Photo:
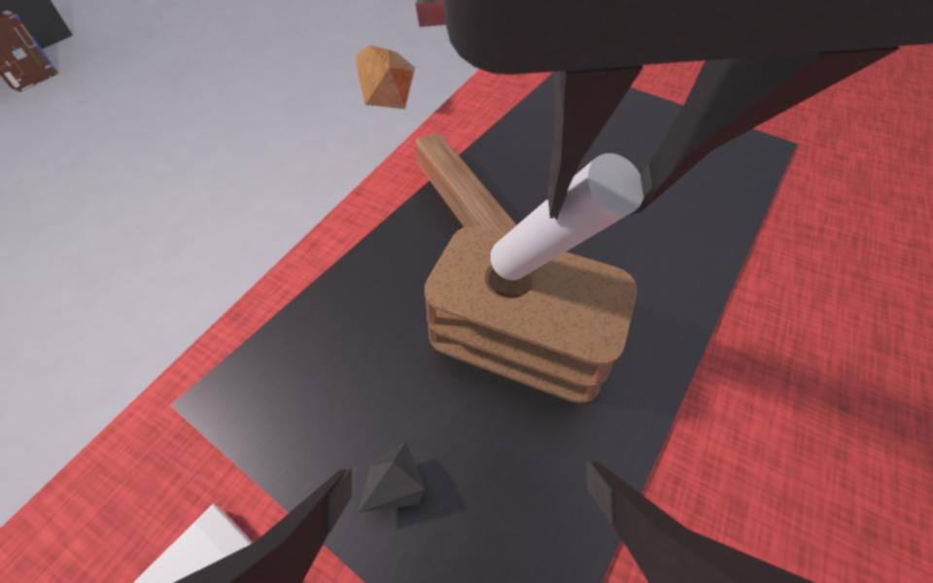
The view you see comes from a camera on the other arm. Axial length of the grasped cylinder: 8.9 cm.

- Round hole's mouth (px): (510, 278)
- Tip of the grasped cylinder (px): (510, 259)
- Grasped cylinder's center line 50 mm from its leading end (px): (558, 224)
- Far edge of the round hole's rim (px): (512, 262)
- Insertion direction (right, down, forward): [-0.01, 0.60, 0.80]
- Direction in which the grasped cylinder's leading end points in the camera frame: [-0.31, 0.22, 0.93]
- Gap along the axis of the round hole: 8.6 mm
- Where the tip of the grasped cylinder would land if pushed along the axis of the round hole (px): (509, 269)
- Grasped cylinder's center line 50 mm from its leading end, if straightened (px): (521, 182)
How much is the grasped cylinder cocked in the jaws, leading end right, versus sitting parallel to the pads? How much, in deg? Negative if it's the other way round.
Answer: -20
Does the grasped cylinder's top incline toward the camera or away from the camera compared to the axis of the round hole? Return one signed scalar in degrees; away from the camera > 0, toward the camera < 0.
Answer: -20
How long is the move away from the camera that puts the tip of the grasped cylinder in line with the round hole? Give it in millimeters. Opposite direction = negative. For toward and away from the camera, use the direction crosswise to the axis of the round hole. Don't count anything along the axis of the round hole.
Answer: -5.8
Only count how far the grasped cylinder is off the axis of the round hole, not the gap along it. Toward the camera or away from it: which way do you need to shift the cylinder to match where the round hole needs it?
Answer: Toward
